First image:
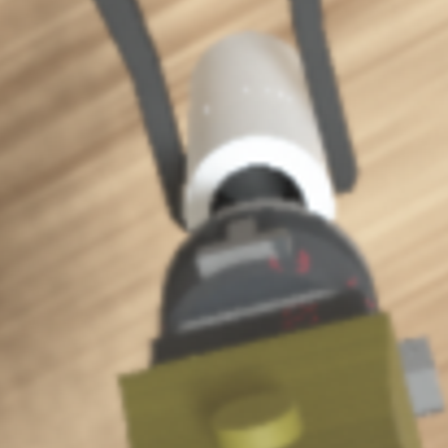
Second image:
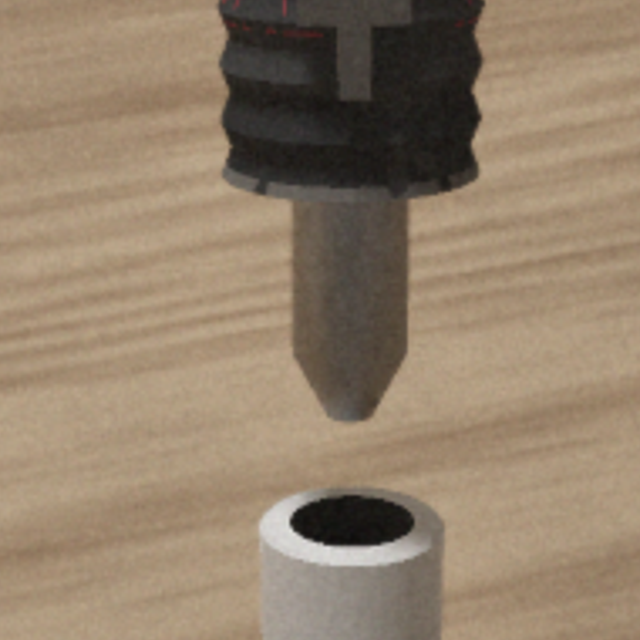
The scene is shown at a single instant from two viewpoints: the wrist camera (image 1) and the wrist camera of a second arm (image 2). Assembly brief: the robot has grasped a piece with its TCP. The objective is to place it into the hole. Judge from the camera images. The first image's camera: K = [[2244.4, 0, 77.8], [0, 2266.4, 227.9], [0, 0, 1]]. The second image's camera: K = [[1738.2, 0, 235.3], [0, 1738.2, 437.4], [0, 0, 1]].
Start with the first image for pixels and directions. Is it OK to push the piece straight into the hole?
Yes. It's lined up and straight, so slide it straight in.
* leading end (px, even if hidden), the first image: (262, 238)
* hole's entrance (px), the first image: (258, 211)
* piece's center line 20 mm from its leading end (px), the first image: (268, 311)
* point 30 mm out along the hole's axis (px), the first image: (267, 317)
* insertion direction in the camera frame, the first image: [0.05, -0.30, 0.95]
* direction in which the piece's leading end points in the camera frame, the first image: [0.06, -0.30, 0.95]
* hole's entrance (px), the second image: (351, 520)
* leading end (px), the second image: (349, 413)
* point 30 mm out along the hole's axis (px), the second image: (352, 126)
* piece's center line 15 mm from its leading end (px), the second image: (350, 215)
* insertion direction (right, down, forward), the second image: [0.02, 0.93, 0.37]
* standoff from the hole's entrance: 8.7 mm
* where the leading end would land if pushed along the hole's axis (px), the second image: (349, 521)
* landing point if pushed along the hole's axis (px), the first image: (260, 210)

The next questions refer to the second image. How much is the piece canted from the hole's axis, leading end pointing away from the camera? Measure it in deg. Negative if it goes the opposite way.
0
